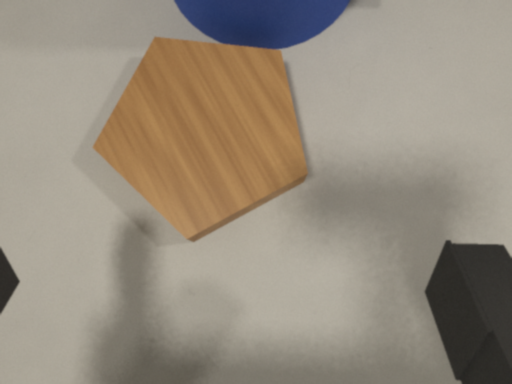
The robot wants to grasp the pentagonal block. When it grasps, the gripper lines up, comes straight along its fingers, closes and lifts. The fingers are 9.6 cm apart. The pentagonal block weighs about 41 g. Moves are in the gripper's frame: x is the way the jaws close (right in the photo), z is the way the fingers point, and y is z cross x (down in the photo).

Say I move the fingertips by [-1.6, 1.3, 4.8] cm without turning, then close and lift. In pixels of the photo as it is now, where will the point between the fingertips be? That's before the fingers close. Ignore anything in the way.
[185, 177]

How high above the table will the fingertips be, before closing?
2.9 cm

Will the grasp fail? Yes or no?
Yes
